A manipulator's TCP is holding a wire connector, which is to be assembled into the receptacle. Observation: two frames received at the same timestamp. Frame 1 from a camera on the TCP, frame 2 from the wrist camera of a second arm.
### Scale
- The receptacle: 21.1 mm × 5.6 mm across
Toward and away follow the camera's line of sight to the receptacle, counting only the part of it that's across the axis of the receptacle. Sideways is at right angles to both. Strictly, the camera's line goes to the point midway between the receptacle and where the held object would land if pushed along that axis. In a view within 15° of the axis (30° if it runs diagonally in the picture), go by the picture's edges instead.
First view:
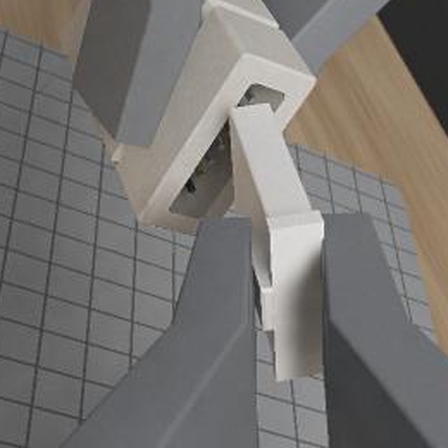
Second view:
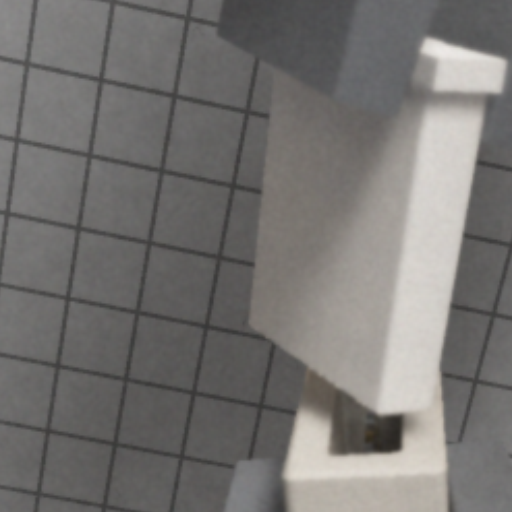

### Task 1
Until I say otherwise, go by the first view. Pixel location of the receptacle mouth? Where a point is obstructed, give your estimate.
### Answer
(225, 154)
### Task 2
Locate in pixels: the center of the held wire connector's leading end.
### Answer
(252, 174)
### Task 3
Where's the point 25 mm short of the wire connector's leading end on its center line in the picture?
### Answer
(298, 306)
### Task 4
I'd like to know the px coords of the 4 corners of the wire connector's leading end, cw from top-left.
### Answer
(228, 107), (269, 101), (274, 235), (237, 241)
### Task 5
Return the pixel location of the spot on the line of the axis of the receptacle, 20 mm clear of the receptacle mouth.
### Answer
(284, 262)
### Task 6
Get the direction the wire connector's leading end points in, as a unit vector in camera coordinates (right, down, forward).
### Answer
[-0.18, -0.64, 0.75]
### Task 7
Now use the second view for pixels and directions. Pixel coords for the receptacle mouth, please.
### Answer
(368, 404)
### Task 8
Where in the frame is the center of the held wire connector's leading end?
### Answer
(333, 365)
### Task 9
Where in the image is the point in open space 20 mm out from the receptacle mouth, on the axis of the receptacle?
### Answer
(352, 152)
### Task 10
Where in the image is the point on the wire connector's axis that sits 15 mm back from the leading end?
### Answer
(359, 176)
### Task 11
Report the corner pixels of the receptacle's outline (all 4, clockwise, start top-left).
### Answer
(340, 364), (404, 361), (403, 453), (326, 456)
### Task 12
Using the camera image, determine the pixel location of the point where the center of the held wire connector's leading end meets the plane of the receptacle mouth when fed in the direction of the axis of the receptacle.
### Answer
(337, 407)
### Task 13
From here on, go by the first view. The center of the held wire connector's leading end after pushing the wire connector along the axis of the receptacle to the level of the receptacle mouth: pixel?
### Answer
(242, 157)
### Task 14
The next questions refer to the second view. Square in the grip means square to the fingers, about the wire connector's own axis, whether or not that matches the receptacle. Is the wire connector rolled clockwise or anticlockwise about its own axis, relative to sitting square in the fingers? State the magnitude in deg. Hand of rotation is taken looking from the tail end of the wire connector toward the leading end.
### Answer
0 degrees
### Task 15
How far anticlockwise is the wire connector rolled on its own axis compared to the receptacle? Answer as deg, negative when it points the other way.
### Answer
35
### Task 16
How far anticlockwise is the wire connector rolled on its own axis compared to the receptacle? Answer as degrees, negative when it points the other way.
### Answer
35
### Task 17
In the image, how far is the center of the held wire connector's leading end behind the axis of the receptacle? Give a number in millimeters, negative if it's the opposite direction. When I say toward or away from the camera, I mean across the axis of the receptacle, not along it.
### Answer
0
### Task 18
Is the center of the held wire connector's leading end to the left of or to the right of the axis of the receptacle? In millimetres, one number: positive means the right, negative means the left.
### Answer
-3
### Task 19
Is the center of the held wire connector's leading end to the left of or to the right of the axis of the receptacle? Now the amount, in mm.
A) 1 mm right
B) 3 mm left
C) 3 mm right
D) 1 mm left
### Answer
B
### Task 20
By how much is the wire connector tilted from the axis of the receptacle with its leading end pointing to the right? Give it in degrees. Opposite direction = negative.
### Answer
-11
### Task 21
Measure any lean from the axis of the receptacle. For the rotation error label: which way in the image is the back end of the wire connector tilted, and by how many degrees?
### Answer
Right, 11°
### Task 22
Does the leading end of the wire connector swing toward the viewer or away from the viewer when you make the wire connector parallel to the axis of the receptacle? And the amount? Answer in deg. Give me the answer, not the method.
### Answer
Toward, 1 degree
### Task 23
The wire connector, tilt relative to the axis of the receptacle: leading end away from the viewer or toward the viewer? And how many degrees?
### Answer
Away, 1 degree
